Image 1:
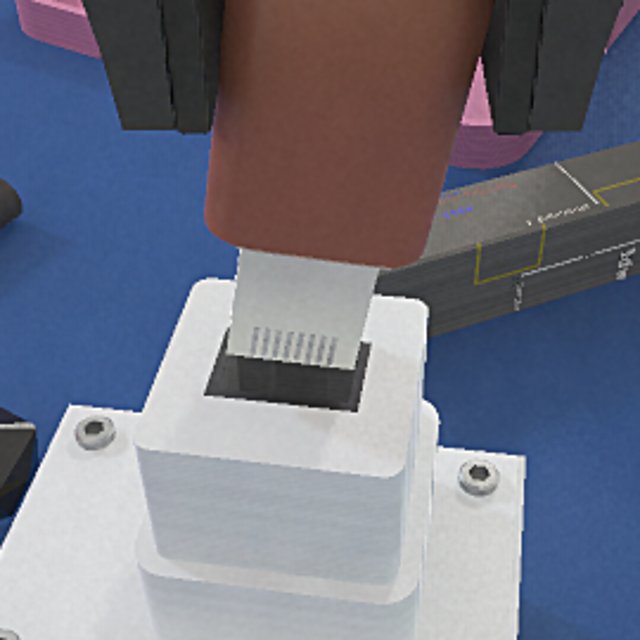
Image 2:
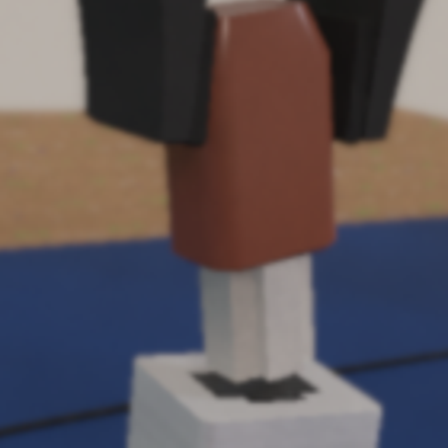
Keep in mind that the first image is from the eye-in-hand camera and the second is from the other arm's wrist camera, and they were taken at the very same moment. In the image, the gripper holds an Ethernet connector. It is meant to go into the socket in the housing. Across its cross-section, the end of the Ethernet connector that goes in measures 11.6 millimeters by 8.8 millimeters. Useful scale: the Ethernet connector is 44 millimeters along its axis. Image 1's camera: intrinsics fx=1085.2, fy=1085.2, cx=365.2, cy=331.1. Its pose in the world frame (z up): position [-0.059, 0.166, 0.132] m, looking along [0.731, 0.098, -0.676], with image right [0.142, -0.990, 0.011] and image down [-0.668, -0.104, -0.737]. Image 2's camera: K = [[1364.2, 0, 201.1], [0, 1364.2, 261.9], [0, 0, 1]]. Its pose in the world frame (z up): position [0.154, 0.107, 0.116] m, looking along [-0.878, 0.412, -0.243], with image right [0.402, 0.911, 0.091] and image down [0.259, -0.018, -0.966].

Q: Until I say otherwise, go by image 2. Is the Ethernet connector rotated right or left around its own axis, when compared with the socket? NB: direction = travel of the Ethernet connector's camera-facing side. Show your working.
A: Across its lower end, its midline runs from (221, 376) to (298, 351)
Matched to the socket, that would run from (217, 373) to (302, 353)
So it's rolled about 9° right
Answer: Right
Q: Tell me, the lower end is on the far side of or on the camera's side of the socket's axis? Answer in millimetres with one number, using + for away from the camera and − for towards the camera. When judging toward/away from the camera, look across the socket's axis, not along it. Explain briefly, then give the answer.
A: Image 2: lower end at (260, 363), socket at (254, 382)
Image 1: lower end at (291, 338), socket at (289, 368)
Let g be the gap along the axis, d the offset away from image 2's camera, and s the offset to the right in image 2
s ≈ 0.4 mm
In image 2 it looks 2.4 mm out along the axis: 0.95 g + 0.32 d = 2.4
In image 1 it looks 2.8 mm out along the axis: 0.71 g - 0.53 d + 0.46 s = 2.8
Solving: g = 2.9 mm, d = -1.1 mm
Answer: -1.1
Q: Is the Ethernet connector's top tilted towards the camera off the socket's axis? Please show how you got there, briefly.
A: If it were straight, the Ethernet connector would be seen about 72° from end-on
It's seen about 67° from end-on
Its top leans 72 - 67 = 5° towards the camera, so its lower end points away from the camera
Answer: Yes
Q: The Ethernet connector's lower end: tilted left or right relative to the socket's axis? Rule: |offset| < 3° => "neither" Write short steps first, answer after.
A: Lower end at (260, 363)
30 mm back along its center line: (247, 125)
If it were straight, that would be at (286, 122)
The difference has a component of 38.1 px left
At about 8.54 px/mm, that's 38.1 / 8.54 = 4.5 mm
Its top leans asin(4.5 / 30) = 9° that way, so its lower end points right
Answer: Right
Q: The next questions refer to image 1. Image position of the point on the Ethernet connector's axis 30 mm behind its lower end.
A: (346, 51)
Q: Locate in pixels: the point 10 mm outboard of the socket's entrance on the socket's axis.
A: (285, 287)
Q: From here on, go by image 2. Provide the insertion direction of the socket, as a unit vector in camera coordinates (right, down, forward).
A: [-0.09, 0.97, 0.24]
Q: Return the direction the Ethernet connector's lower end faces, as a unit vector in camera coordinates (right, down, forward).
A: [0.06, 0.95, 0.32]
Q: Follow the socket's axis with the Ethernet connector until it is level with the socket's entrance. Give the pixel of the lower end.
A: (257, 385)
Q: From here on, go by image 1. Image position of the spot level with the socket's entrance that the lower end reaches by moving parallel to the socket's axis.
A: (292, 360)
